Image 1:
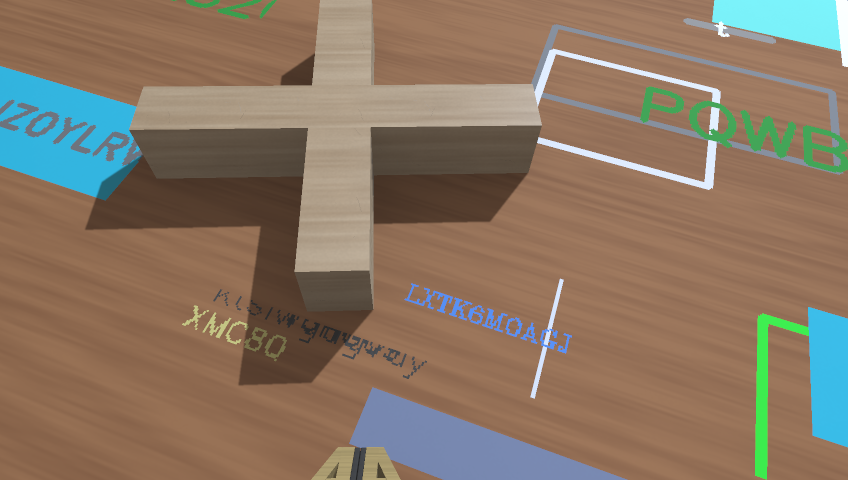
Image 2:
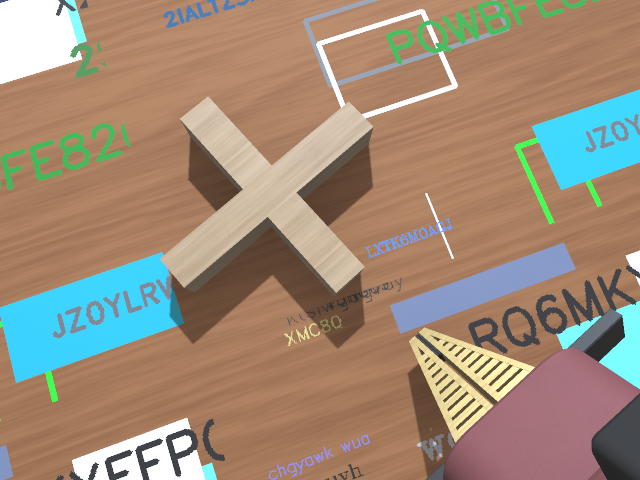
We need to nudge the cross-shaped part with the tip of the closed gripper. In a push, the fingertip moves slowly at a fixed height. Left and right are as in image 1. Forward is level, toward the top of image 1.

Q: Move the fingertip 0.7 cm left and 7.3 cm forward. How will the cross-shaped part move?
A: It slides along with almost no turn.

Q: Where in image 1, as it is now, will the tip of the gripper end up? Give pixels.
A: (352, 205)

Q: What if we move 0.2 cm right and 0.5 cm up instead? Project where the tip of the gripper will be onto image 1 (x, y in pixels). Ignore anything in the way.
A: (370, 456)
